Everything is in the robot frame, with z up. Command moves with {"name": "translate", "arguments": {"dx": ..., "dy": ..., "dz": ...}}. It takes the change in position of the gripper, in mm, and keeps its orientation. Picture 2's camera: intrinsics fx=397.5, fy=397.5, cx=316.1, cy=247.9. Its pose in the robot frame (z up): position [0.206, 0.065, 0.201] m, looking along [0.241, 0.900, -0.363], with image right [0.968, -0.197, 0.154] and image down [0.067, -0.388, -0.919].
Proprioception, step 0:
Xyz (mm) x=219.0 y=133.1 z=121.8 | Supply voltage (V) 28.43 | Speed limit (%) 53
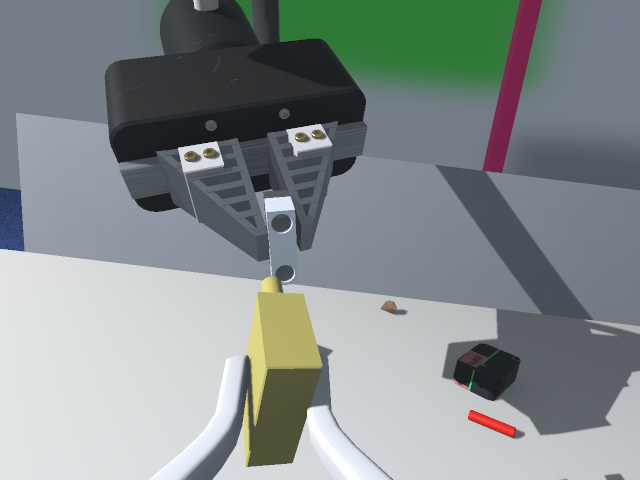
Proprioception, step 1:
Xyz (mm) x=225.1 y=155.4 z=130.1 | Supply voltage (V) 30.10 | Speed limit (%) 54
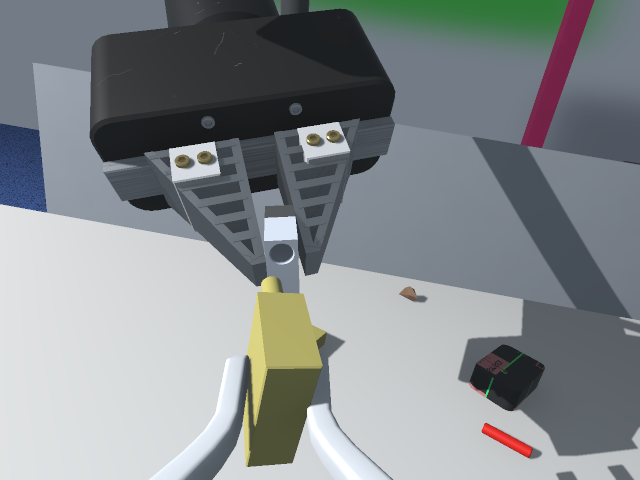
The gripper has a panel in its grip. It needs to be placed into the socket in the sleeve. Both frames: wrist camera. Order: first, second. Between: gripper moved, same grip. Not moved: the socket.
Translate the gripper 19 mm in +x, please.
{"name": "translate", "arguments": {"dx": 19.0, "dy": 0.0, "dz": 0.0}}

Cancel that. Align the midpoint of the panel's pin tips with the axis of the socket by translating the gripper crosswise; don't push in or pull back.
{"name": "translate", "arguments": {"dx": 5.3, "dy": -1.4, "dz": 4.8}}

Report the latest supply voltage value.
30.10 V
